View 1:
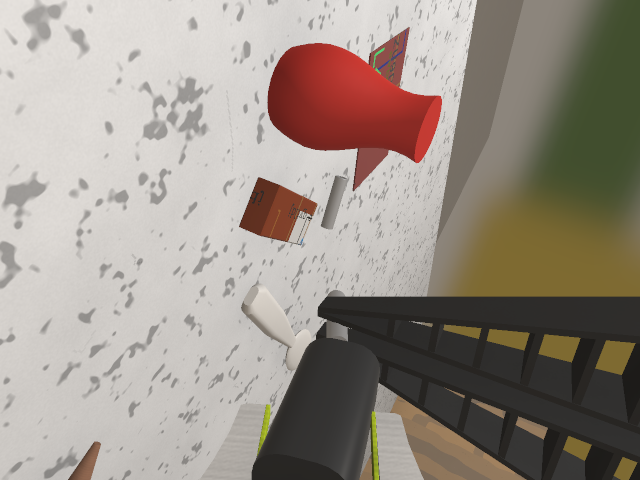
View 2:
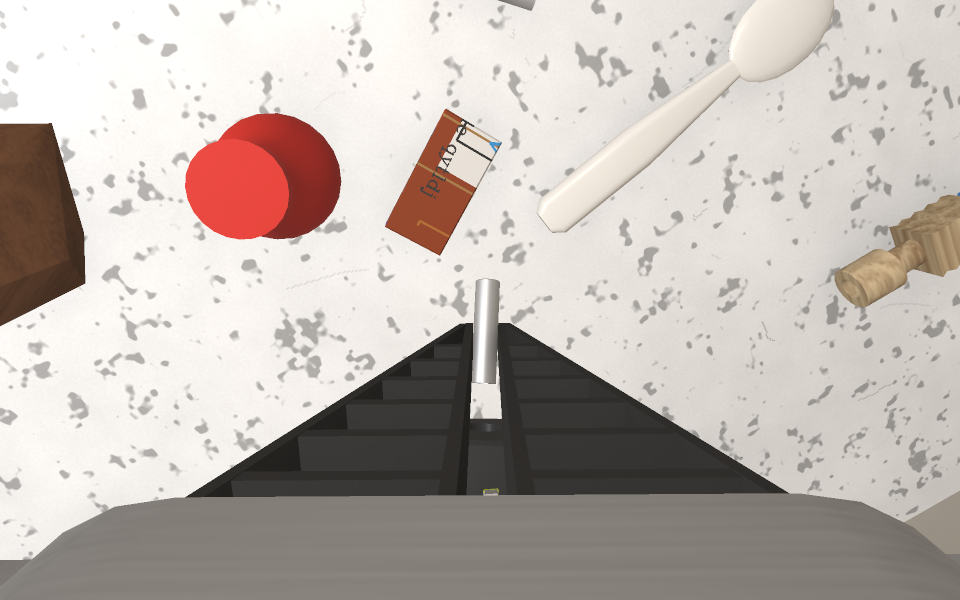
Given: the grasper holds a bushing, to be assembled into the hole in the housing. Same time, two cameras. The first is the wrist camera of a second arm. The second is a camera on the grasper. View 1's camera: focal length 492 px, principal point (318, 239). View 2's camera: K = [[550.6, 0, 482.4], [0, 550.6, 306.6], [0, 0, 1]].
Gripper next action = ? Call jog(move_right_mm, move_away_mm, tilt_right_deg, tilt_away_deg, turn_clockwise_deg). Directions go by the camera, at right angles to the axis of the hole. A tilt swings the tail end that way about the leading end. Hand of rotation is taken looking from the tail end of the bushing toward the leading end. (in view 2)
jog(0.1, -1.8, -2, -13, 0)
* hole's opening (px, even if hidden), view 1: (334, 370)
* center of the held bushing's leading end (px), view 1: (337, 344)
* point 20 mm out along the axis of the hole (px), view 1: (347, 332)
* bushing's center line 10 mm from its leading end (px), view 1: (337, 327)
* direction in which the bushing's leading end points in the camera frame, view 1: [-0.02, 0.41, -0.91]
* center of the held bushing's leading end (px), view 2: (483, 383)
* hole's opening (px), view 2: (482, 426)
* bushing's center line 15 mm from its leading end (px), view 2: (485, 330)
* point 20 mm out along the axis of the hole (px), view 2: (484, 356)
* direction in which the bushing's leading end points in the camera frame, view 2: [-0.04, 0.99, -0.16]
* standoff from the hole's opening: 1.21 cm
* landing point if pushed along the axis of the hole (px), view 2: (482, 424)
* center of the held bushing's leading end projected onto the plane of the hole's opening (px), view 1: (328, 368)
